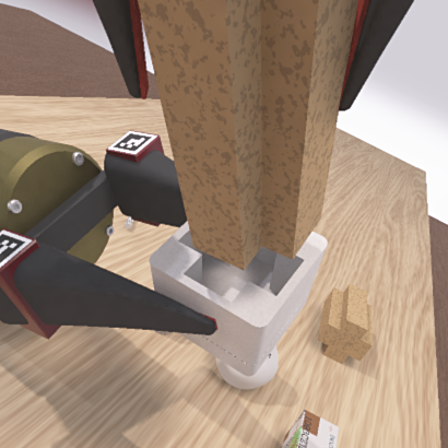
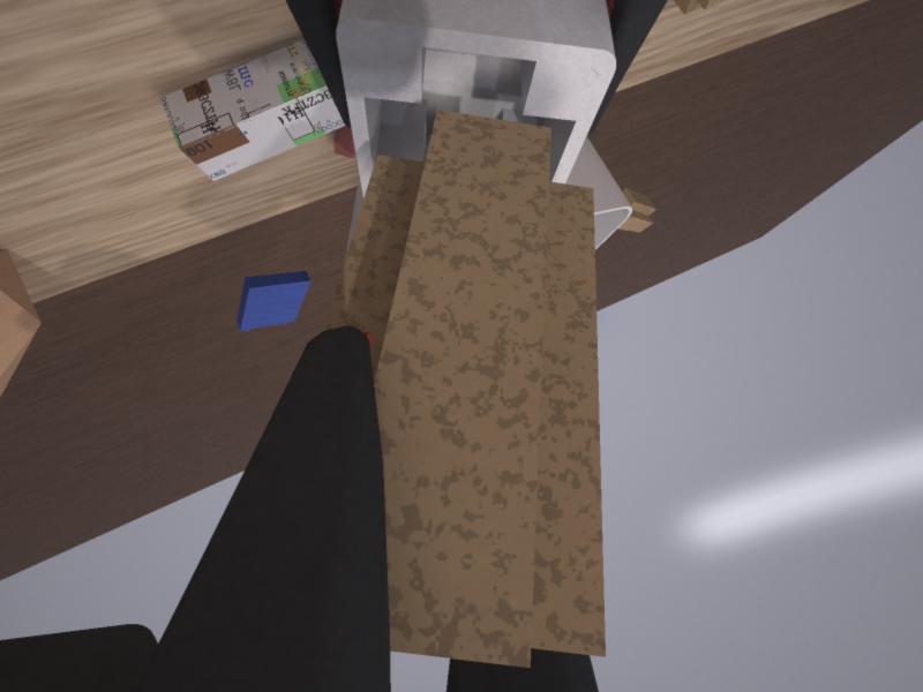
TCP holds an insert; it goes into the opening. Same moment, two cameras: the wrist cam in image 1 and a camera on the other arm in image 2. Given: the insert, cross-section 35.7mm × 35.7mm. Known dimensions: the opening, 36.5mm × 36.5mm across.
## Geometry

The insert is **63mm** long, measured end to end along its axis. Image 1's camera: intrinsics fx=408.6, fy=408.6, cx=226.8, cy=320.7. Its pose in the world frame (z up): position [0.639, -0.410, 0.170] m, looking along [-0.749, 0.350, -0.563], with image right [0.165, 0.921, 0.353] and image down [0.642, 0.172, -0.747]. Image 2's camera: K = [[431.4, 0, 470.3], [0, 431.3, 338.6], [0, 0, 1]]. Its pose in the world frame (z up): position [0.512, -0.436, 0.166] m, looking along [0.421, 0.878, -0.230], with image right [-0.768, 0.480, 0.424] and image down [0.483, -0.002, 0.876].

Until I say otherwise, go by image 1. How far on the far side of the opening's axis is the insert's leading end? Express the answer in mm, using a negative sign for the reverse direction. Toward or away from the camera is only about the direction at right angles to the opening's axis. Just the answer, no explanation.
2.0

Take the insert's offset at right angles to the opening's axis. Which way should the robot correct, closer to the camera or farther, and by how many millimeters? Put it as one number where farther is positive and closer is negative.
-2.0 mm

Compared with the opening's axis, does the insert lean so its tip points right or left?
right

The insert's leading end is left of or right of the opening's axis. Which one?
right

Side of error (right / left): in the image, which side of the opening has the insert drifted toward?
Right

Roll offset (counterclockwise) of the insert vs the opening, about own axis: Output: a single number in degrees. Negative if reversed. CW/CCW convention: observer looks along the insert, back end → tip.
1

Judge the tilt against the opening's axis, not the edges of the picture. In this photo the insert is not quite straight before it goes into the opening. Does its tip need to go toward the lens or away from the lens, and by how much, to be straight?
Toward the lens, 3°

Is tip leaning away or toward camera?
away

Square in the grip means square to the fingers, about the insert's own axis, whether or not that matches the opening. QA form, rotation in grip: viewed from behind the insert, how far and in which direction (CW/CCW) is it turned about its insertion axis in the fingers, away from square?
31° CW

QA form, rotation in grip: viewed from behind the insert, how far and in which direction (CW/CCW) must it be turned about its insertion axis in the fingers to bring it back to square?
31° CCW
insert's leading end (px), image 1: (251, 216)
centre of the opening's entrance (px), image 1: (240, 250)
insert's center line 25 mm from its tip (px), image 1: (249, 140)
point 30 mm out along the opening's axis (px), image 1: (249, 169)
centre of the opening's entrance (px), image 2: (467, 149)
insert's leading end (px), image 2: (480, 208)
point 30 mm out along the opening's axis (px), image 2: (463, 288)
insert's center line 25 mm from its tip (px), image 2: (464, 328)
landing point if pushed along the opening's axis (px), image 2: (481, 154)
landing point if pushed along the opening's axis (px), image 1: (247, 246)

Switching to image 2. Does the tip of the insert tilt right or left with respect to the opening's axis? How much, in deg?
6° right

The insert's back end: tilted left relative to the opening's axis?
yes
